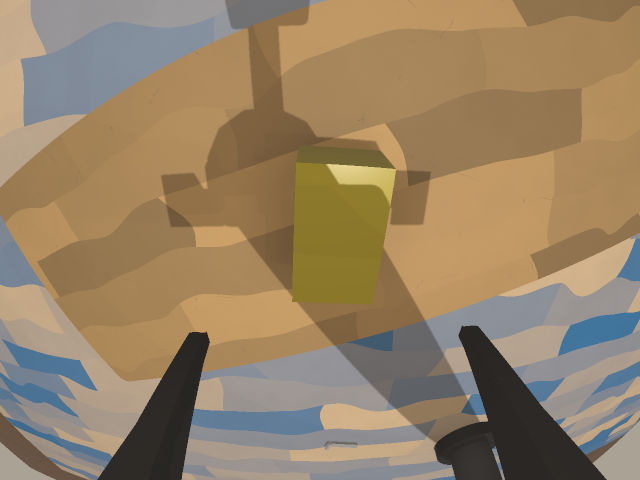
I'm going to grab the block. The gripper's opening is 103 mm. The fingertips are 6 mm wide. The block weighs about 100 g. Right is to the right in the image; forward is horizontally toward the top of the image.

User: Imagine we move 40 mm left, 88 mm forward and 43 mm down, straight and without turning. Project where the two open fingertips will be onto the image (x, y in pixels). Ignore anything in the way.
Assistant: [122, 105] and [365, 89]

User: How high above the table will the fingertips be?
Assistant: 40 mm

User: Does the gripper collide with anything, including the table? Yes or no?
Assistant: No

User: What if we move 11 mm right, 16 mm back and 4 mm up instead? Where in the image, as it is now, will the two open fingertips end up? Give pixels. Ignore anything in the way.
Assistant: [240, 371] and [475, 359]

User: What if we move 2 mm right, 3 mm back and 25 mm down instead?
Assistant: [225, 304] and [443, 299]

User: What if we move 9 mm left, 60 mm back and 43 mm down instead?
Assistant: [231, 354] and [397, 352]

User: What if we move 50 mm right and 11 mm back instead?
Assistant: [333, 355] and [540, 334]
